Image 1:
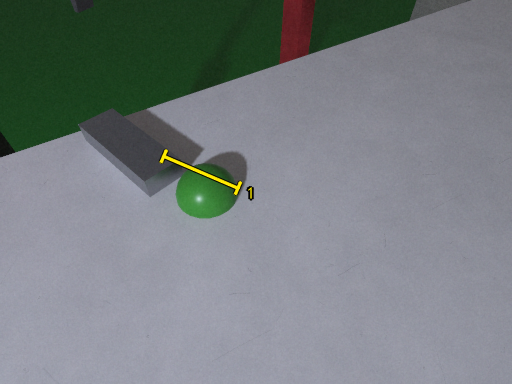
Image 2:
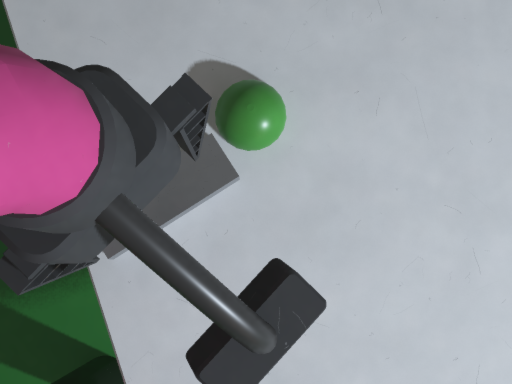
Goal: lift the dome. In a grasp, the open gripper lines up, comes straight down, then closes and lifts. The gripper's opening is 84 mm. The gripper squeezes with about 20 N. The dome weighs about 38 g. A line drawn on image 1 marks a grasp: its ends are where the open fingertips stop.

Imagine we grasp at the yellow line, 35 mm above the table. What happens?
The fingers miss it, and close on air.
